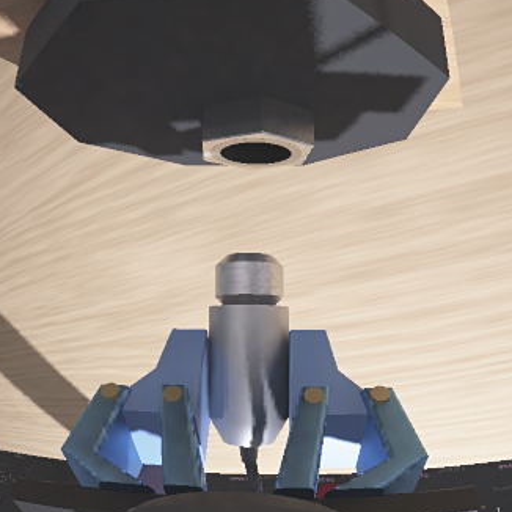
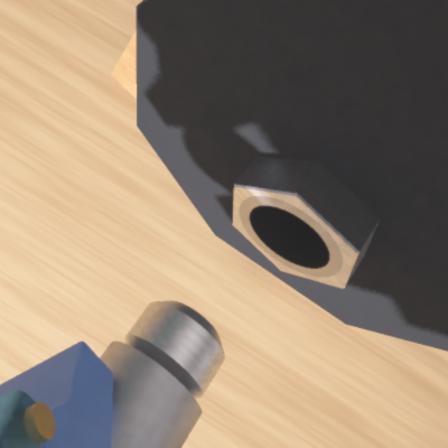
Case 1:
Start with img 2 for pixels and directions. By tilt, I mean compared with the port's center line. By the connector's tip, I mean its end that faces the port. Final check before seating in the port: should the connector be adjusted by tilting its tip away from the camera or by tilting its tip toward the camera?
It should be adjusted by tilting its tip 2° toward the camera.
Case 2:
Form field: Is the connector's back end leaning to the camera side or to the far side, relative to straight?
The back end leans 2° to the camera side.
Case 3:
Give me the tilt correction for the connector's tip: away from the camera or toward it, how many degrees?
Toward the camera, 2°
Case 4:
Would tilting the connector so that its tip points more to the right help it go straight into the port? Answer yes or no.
yes
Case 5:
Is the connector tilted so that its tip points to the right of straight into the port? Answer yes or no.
no
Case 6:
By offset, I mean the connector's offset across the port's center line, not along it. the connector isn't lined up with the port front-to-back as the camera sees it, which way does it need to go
forward, toward the camera
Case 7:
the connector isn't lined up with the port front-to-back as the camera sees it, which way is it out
back, away from the camera
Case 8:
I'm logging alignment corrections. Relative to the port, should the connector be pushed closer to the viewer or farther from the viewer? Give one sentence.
It should be pushed closer to the viewer.
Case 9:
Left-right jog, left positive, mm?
-6 mm
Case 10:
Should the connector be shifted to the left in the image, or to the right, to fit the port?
It should be shifted to the right.
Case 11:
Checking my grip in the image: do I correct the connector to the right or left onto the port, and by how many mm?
Right, 6 mm
